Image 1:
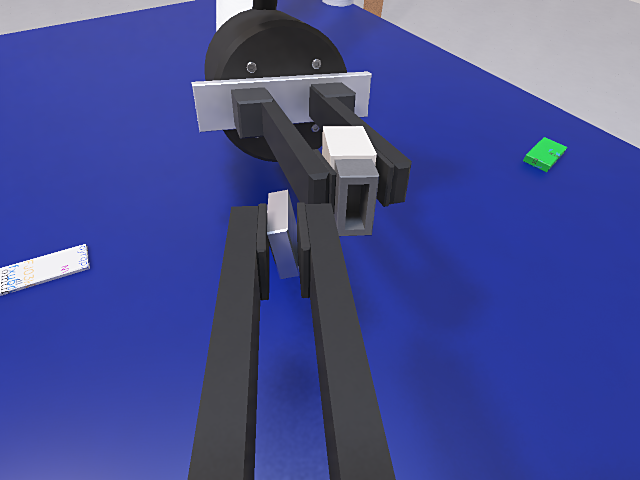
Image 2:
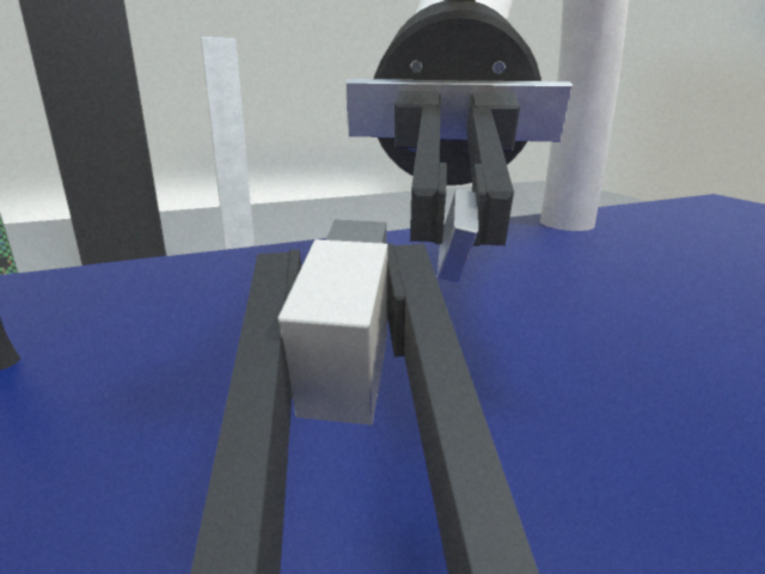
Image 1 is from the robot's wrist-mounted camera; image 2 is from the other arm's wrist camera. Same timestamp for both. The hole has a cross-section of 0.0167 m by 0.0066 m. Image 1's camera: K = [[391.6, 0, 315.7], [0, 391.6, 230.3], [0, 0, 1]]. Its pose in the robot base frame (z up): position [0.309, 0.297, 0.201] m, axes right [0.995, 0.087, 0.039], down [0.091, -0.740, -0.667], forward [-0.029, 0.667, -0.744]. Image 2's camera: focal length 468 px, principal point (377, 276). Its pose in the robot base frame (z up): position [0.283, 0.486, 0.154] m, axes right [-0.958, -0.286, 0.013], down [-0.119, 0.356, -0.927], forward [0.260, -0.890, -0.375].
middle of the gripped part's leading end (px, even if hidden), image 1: (284, 213)
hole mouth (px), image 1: (356, 207)
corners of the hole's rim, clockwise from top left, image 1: (348, 184), (369, 184), (364, 229), (344, 230)
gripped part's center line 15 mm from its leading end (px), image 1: (283, 242)
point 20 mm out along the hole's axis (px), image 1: (368, 246)
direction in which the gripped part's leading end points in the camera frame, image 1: [-0.06, -0.57, 0.82]
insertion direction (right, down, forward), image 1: [-0.08, -0.57, 0.82]
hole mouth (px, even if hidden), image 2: (362, 260)
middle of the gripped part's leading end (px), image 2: (456, 256)
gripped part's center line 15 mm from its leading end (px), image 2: (457, 225)
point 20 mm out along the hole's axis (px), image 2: (373, 221)
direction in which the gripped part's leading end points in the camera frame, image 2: [-0.15, 0.58, -0.80]
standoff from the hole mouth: 3.2 mm
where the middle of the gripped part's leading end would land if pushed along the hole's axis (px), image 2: (456, 263)
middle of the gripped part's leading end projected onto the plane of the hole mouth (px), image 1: (284, 207)
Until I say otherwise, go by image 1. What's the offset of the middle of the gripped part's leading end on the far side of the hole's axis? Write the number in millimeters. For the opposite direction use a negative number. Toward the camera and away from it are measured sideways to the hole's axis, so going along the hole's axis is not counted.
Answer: -4.5
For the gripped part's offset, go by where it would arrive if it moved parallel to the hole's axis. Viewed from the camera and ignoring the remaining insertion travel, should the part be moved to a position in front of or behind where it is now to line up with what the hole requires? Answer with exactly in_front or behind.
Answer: behind
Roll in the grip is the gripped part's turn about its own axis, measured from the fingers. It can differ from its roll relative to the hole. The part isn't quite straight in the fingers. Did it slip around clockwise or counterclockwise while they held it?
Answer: It slipped around counterclockwise, 11 degrees.
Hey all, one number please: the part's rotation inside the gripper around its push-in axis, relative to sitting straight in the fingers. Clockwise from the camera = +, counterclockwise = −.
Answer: -11°
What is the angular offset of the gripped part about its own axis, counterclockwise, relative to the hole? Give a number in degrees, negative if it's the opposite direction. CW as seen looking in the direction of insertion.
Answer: 11
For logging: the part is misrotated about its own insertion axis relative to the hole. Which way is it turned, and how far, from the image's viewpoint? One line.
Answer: counterclockwise 11 degrees
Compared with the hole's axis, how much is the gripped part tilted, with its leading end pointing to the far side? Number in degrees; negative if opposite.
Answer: 1
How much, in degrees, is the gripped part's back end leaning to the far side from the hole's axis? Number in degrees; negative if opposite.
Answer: -1
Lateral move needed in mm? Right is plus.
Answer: 22.2 mm
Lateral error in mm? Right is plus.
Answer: -22.2 mm
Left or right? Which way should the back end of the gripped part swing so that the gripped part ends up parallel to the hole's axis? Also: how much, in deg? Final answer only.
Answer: 1 degree right
